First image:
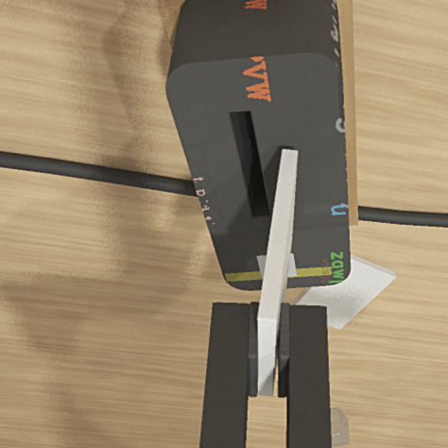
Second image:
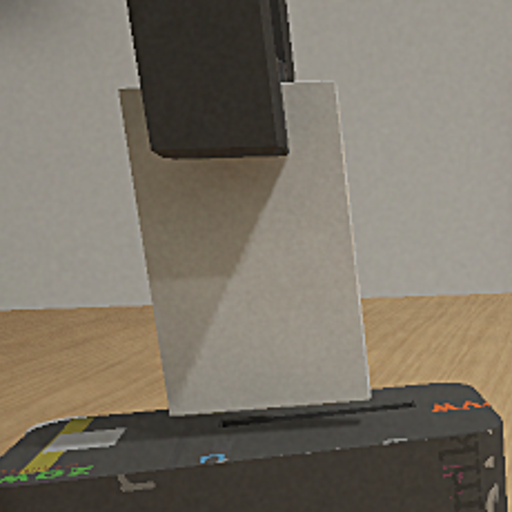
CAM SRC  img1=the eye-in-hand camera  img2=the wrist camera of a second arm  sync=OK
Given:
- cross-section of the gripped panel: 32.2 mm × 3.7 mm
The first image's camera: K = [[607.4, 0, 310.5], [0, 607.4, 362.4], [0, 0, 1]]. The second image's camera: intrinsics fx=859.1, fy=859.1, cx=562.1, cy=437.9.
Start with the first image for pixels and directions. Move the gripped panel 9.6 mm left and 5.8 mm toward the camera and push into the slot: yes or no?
No. Swing the gripped panel's rear end 5 degrees right, pivoting on its leading end. Roll it 9 degrees counterclockwise, as seen from its rear end. Then make that move, and push it straight in.
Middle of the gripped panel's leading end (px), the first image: (287, 199)
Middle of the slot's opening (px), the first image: (251, 169)
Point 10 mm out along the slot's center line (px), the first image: (250, 196)
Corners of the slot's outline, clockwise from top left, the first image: (229, 113), (250, 111), (270, 216), (252, 217)
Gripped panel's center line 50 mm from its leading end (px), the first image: (266, 358)
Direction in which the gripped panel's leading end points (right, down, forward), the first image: [0.07, -0.85, 0.52]
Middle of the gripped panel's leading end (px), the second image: (273, 407)
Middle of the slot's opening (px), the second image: (319, 413)
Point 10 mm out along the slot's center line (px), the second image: (313, 358)
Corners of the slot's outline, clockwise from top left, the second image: (222, 420), (411, 400), (414, 406), (219, 427)
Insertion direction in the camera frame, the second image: [0.04, 0.96, 0.28]
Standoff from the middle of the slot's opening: 4.0 mm
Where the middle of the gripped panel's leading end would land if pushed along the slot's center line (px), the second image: (276, 429)
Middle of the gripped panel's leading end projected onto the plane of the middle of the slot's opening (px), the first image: (287, 188)
